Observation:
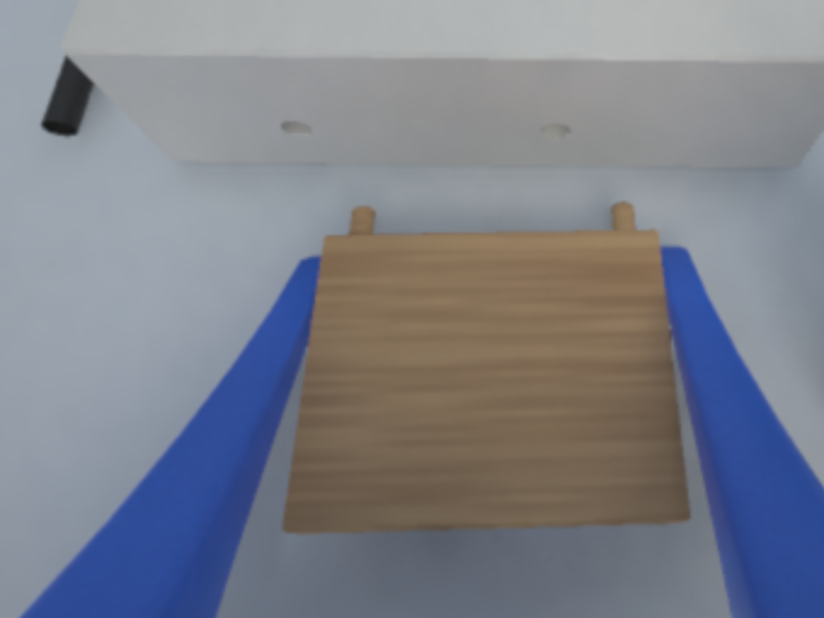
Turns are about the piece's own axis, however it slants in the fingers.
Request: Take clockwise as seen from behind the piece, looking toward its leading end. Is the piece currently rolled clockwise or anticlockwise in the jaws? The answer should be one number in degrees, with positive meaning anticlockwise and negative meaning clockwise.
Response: -2
